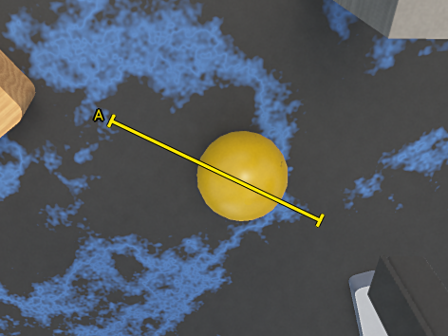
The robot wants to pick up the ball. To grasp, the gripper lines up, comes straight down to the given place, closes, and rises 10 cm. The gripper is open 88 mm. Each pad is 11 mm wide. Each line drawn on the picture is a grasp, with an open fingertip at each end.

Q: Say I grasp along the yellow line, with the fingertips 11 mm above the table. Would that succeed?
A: Yes
